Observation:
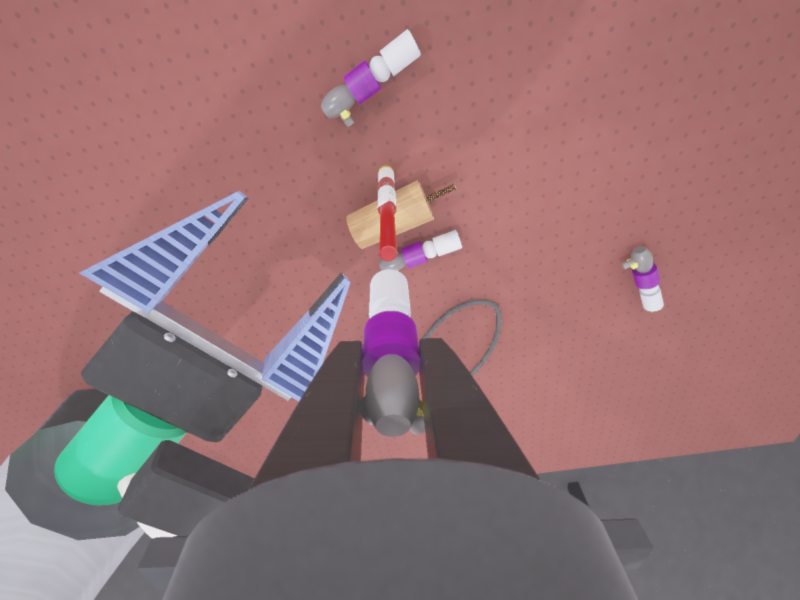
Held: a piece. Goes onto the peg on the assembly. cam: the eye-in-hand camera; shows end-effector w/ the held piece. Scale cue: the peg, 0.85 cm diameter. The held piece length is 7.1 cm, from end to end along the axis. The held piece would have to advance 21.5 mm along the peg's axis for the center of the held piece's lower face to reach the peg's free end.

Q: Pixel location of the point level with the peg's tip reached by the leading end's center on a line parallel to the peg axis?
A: (388, 260)

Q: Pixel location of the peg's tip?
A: (388, 254)

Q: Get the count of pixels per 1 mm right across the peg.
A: 2.1

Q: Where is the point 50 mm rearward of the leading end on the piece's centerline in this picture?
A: (391, 368)

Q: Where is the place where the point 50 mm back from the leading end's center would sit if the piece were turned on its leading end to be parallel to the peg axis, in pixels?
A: (391, 370)

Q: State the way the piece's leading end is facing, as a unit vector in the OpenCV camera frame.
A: [-0.02, -0.56, 0.83]

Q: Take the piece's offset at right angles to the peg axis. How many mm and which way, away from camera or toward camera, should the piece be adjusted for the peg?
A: 3.6 mm toward the camera.

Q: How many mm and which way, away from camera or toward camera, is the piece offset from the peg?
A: 3.6 mm away from the camera.

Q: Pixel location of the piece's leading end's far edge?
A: (389, 300)
